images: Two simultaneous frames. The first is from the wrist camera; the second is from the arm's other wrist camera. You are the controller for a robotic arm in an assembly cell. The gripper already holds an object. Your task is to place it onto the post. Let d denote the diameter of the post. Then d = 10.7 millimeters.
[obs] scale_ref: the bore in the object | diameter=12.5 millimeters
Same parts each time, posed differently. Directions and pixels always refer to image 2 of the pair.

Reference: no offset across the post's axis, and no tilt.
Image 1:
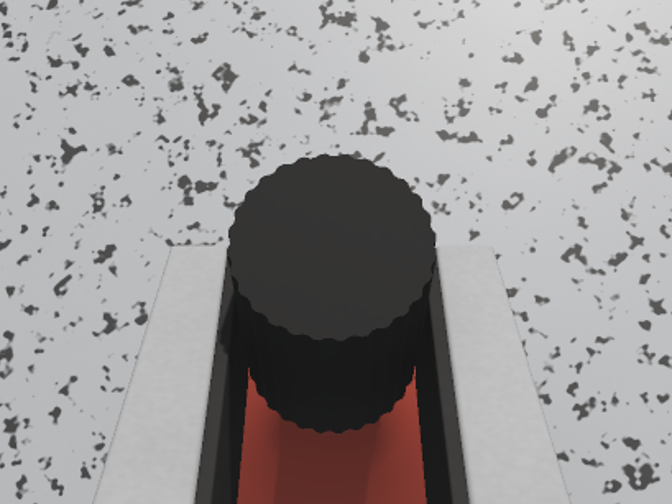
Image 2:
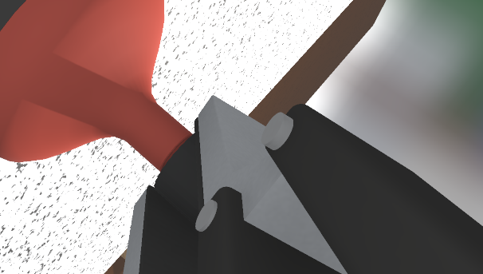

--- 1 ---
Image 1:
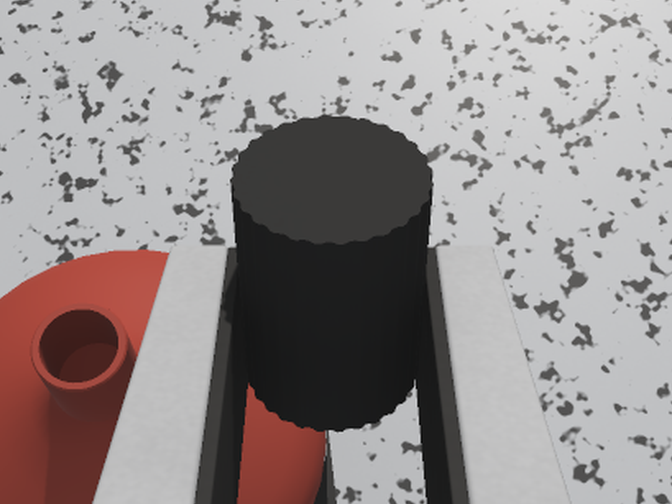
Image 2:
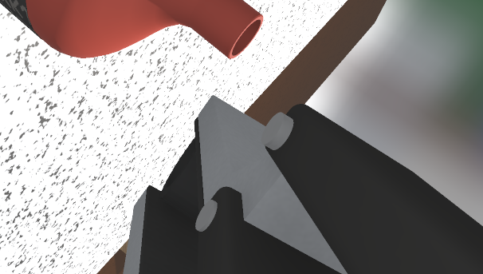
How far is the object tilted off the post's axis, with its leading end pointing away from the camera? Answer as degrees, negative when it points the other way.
-19
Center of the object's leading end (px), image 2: [182, 162]
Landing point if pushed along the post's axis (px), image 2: [164, 146]

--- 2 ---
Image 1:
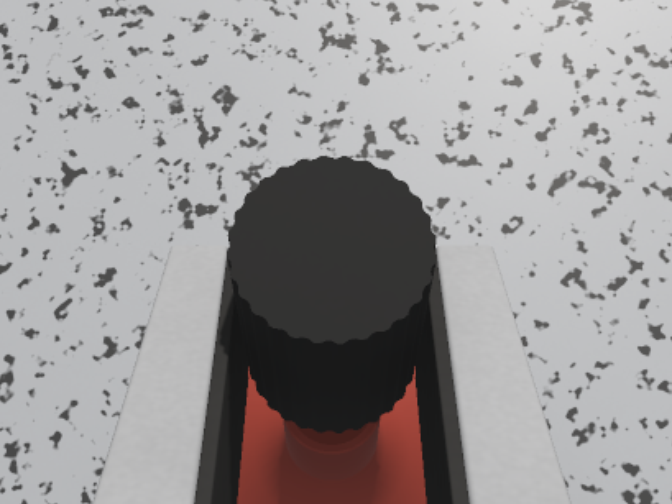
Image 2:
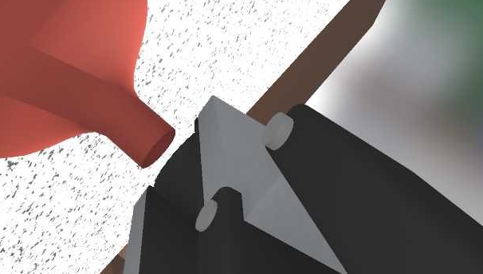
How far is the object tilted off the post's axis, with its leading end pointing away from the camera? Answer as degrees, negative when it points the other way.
1
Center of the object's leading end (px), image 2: [182, 157]
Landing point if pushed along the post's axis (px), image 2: [168, 146]

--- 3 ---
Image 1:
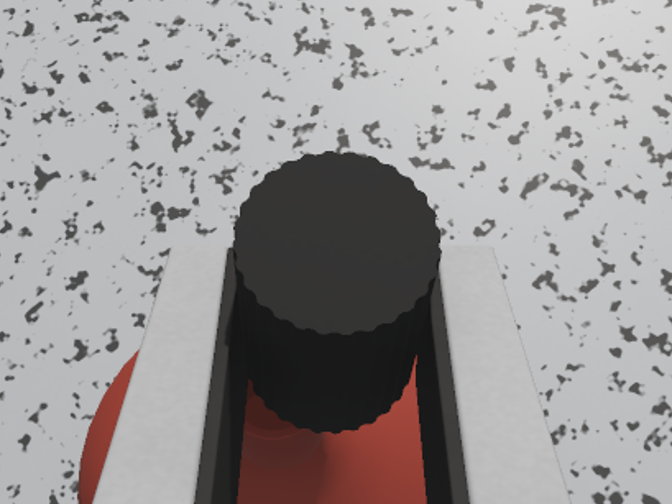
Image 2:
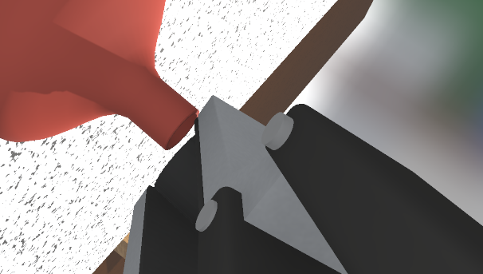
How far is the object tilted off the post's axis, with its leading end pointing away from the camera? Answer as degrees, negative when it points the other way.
-1
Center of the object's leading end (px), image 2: [182, 157]
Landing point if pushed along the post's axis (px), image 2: [174, 149]

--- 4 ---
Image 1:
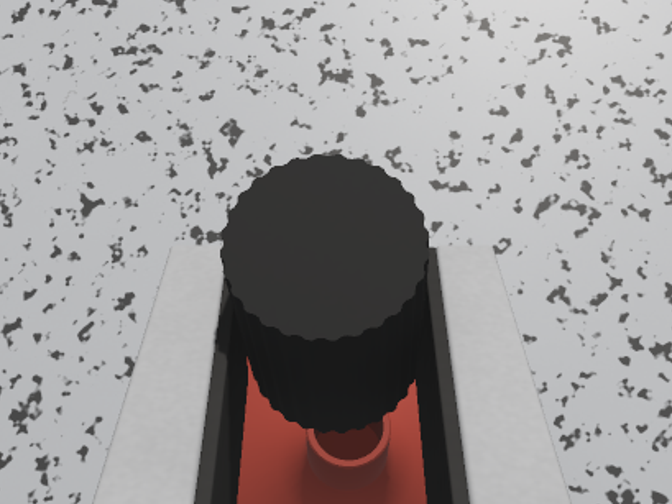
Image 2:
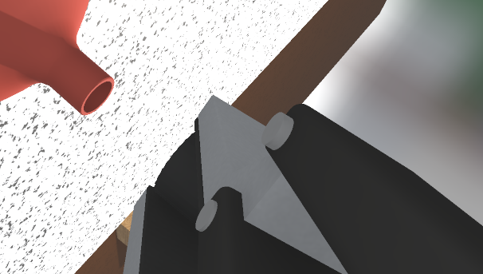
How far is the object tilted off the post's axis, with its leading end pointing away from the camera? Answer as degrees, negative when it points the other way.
1
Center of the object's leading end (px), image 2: [181, 159]
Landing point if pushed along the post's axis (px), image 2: [103, 90]

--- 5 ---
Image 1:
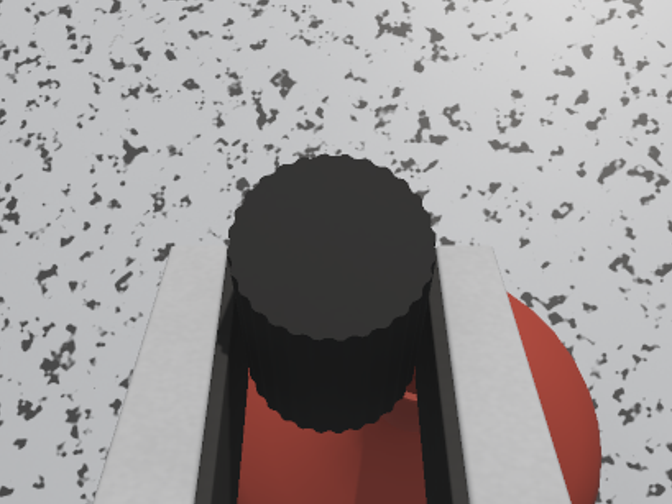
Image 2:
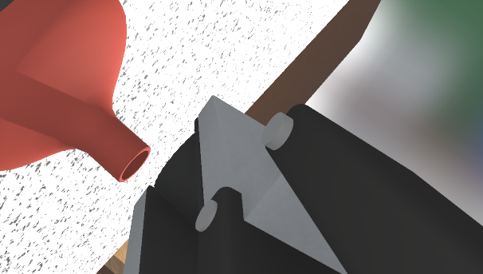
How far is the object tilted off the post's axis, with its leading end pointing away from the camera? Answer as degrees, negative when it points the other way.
0
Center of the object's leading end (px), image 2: [182, 158]
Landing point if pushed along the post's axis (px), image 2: [153, 132]
